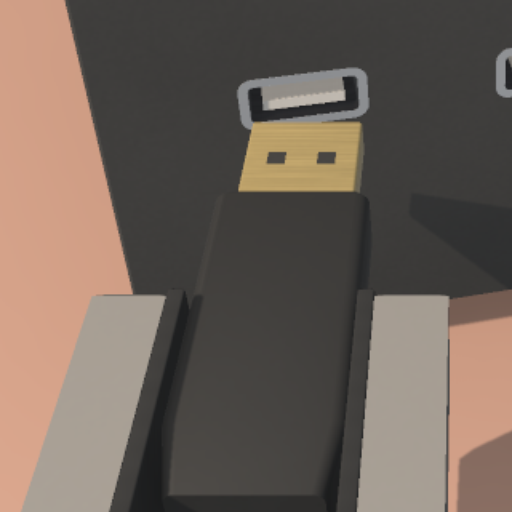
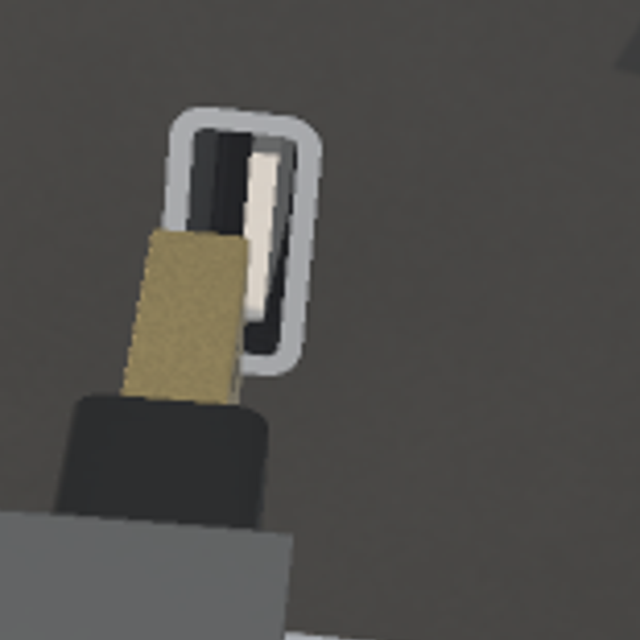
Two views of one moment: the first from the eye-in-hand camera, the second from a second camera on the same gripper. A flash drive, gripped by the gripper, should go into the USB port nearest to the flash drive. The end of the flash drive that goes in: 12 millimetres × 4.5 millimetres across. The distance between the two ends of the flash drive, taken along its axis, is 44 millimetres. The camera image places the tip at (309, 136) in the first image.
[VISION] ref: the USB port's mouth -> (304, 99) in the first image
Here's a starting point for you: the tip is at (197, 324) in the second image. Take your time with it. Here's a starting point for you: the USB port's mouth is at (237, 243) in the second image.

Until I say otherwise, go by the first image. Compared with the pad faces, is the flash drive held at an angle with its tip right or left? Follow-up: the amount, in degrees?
0 deg

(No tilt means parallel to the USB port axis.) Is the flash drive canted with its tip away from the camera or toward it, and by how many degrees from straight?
Tip toward the camera, 2°

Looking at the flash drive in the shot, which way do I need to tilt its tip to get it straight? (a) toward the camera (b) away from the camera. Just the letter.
b

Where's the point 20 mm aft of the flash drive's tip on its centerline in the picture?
(285, 280)

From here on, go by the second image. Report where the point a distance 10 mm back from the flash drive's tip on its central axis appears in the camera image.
(171, 481)

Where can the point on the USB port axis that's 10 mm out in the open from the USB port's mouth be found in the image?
(208, 352)

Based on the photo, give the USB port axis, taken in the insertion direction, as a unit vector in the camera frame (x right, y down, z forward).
[0.02, -0.40, 0.91]

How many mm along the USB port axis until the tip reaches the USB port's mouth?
8 mm

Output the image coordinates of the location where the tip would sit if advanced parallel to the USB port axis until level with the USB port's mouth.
(219, 242)

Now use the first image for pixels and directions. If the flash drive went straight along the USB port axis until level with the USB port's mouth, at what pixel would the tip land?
(303, 93)

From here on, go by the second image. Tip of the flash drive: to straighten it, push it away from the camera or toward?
Away

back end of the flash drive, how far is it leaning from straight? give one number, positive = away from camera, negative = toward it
+11°
